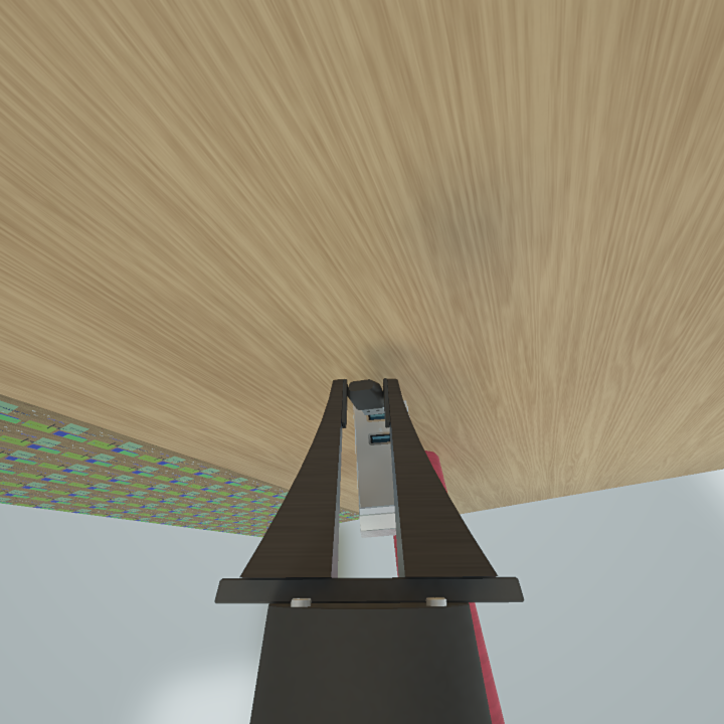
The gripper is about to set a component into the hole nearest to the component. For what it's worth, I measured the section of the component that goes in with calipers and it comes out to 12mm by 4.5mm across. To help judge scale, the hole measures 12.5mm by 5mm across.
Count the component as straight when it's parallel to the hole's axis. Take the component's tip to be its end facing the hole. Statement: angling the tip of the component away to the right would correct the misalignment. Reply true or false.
false
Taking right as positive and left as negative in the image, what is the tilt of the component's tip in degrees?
11°
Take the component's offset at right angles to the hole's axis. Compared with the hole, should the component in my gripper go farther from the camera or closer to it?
It should go farther from the camera.
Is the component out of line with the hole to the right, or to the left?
left
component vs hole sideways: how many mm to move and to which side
2.3 mm, right
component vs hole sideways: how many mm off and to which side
2.3 mm, left
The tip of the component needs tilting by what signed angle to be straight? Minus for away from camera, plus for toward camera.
+10°
